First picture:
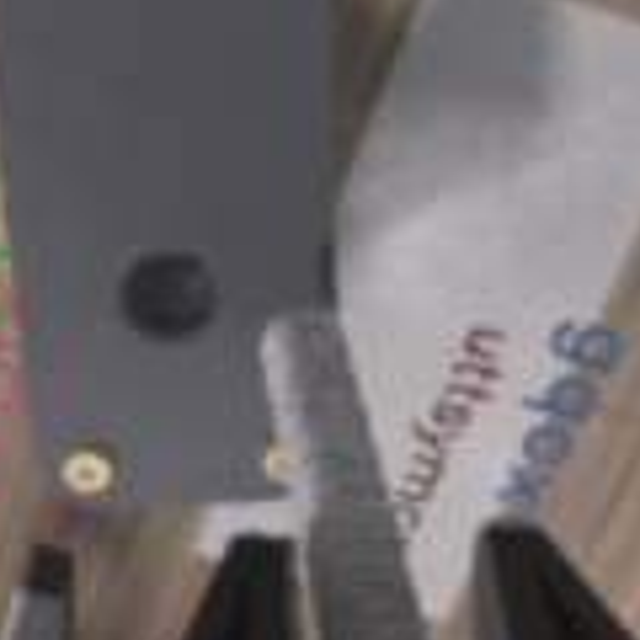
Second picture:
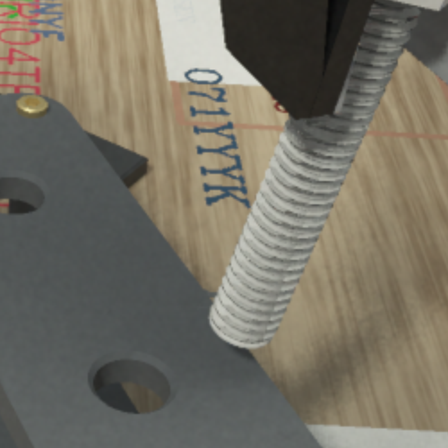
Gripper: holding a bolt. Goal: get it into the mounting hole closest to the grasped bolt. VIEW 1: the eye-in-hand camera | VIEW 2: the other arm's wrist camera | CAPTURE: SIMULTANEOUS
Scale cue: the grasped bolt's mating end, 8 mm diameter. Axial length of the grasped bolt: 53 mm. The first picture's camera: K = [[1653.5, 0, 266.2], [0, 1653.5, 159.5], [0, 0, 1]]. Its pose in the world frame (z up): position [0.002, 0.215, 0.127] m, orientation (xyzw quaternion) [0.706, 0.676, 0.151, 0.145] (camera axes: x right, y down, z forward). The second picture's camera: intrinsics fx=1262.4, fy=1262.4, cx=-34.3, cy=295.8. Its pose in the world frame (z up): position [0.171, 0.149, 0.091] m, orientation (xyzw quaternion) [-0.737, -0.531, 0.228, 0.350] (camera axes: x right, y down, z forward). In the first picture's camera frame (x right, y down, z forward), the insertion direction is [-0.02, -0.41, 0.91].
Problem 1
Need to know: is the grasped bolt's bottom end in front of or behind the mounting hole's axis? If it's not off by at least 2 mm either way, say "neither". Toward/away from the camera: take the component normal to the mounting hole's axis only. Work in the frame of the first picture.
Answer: neither
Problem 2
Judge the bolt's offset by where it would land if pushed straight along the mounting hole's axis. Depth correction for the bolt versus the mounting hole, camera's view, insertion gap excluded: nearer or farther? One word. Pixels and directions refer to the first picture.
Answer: nearer
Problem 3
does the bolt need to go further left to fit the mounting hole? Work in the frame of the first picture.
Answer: yes
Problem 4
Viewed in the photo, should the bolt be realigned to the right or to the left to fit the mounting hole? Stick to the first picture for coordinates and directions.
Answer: Left
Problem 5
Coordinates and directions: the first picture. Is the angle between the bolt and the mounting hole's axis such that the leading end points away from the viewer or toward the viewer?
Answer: Toward
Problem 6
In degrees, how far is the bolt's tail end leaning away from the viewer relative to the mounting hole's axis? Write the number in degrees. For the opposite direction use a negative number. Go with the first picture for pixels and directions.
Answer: 4
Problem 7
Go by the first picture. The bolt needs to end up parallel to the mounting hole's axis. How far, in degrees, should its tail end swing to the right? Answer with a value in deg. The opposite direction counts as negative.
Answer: -6
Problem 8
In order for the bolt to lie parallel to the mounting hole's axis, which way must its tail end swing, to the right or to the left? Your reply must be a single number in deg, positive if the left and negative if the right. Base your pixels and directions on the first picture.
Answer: 6
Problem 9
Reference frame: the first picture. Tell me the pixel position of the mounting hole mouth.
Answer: [171, 297]
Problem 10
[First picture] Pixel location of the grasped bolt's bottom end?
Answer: [302, 340]
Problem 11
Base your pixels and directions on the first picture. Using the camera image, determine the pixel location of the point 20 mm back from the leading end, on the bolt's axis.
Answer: [335, 480]
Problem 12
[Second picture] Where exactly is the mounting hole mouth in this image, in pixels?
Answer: [132, 381]
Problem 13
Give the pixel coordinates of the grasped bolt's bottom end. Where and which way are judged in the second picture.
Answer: [240, 326]
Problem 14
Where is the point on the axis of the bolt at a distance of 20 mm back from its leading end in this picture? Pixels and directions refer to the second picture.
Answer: [297, 192]
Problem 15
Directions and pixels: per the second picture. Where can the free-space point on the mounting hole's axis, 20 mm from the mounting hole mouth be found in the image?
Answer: [155, 248]
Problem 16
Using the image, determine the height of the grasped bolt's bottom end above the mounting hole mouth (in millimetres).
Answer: 6.7
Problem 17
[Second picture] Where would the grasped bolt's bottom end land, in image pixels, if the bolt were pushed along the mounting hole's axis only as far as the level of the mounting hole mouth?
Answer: [230, 367]
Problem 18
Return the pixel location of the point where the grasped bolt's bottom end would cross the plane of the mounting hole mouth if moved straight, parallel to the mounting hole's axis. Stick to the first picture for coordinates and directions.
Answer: [299, 305]
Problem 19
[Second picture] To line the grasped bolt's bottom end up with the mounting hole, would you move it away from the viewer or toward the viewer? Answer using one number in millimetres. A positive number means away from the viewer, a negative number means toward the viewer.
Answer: -5.8
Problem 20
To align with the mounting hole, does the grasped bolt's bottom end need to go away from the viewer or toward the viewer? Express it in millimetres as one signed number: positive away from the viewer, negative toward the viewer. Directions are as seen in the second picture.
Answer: -5.8
